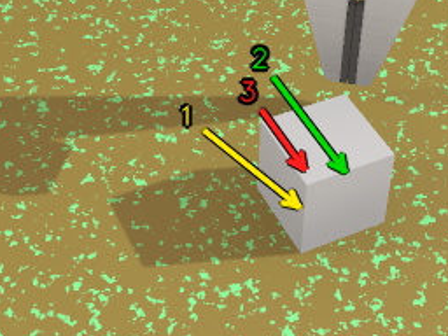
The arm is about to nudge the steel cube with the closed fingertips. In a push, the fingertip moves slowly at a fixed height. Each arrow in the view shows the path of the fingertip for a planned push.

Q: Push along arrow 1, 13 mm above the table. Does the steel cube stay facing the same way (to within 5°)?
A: No
